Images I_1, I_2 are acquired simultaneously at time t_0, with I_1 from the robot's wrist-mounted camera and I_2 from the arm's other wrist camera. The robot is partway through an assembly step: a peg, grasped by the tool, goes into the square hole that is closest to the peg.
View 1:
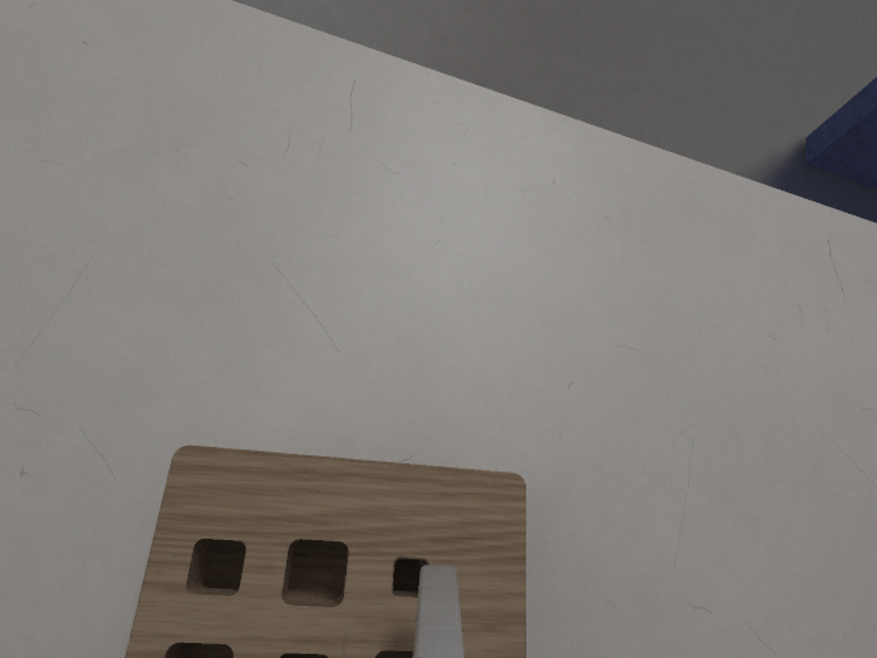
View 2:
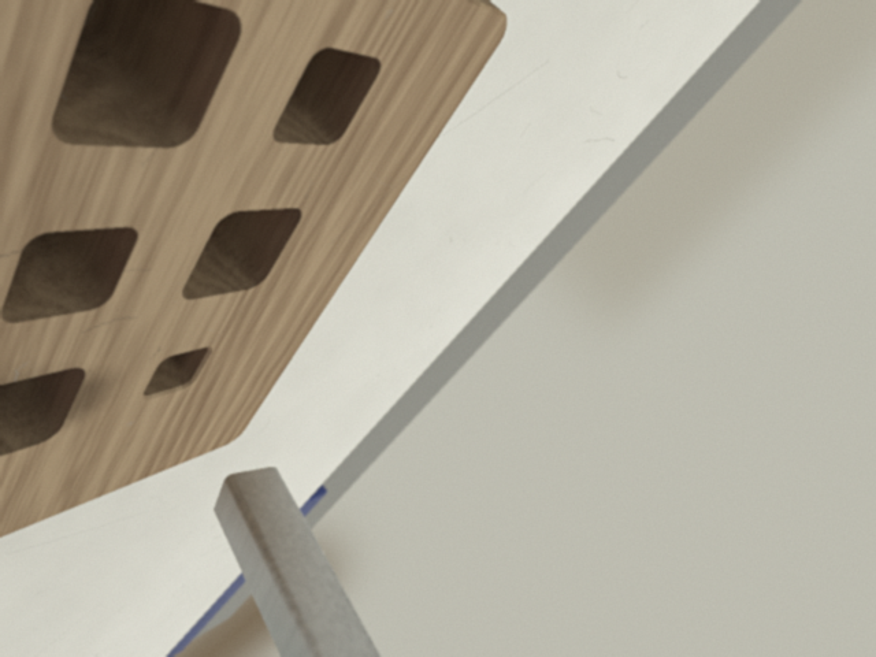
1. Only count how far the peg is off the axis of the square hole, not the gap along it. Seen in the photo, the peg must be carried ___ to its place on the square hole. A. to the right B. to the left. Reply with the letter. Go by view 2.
A

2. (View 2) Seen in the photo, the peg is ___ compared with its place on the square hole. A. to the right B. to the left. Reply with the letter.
B

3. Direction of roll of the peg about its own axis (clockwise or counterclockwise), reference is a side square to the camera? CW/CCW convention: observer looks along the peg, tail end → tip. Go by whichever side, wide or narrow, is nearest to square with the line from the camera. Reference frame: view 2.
Clockwise

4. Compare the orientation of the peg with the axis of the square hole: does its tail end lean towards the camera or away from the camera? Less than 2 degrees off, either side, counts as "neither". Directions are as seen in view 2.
Towards

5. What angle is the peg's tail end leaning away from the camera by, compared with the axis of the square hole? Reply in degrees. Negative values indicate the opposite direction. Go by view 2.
-18

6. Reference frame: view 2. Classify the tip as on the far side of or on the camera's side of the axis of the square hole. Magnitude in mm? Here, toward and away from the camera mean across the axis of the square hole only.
Far side, 2.8 mm

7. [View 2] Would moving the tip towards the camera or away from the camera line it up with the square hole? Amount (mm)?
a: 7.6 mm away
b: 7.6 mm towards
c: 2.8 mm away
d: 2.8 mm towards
d
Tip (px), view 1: (438, 583)
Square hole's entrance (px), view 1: (410, 578)
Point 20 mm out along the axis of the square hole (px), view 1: (422, 584)
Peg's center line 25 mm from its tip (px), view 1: (438, 645)
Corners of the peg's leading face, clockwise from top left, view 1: (420, 565), (456, 565), (456, 602), (420, 602)
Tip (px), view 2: (245, 488)
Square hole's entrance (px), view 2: (177, 373)
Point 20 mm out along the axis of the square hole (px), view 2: (264, 483)
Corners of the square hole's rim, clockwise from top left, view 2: (163, 359), (213, 346), (190, 385), (141, 400)
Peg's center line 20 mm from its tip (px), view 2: (309, 615)
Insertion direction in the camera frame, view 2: [-0.66, -0.70, 0.27]
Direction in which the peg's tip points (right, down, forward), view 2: [-0.53, -0.62, 0.58]
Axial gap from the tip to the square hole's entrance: 18.2 mm
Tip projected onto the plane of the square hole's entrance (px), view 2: (169, 389)
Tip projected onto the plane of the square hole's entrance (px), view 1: (425, 578)

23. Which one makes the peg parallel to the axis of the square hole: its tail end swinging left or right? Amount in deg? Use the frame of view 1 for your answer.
Right, 9 degrees

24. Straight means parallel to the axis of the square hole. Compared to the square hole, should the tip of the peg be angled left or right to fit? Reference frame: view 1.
Left.
